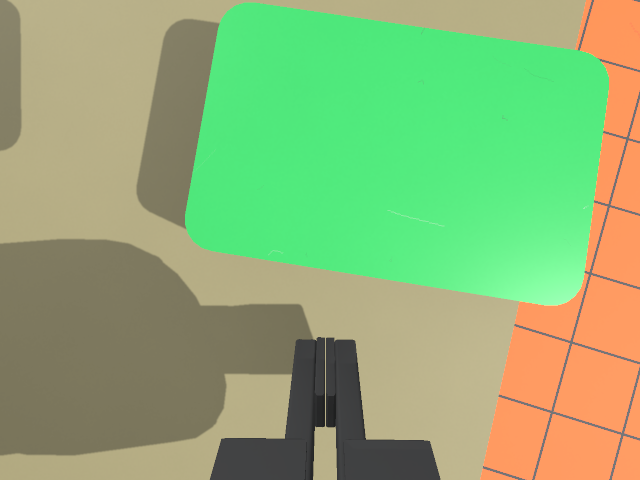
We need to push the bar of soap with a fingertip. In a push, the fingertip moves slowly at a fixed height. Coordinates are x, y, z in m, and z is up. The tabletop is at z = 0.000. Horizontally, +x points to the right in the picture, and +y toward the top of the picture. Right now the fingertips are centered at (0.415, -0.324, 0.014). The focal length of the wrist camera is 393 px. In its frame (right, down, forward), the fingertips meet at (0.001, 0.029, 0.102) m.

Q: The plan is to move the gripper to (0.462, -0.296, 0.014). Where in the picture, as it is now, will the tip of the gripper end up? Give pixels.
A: (504, 243)

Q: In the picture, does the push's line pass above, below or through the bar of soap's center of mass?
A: Below it

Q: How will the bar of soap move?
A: It slides, and turns counterclockwise by about 20° (seen from above).

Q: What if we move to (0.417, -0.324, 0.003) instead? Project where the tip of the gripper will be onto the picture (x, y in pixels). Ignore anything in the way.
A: (332, 343)

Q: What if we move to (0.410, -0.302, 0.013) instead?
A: (305, 265)

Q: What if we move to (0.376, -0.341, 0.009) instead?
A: (183, 411)

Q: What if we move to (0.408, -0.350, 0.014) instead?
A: (298, 451)

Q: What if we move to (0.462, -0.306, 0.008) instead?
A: (496, 280)
